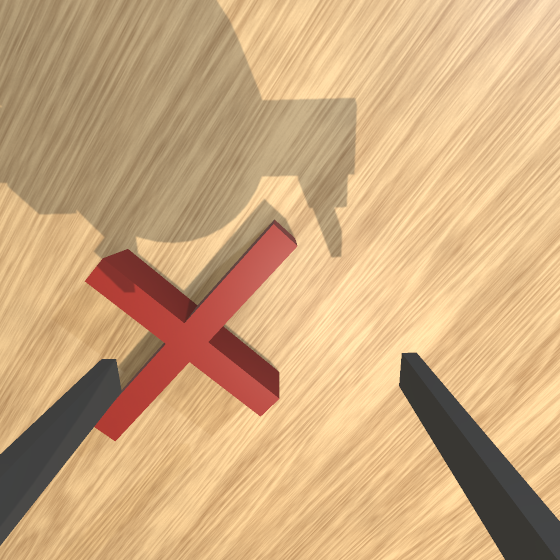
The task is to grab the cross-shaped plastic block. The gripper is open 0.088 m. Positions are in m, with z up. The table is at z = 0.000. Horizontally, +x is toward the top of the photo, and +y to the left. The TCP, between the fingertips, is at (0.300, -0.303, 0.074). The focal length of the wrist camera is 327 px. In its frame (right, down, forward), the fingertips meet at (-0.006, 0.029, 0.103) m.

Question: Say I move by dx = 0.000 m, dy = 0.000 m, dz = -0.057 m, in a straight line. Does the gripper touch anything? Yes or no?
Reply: Yes

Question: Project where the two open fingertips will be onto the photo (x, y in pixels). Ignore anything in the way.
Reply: (175, 311) and (358, 307)
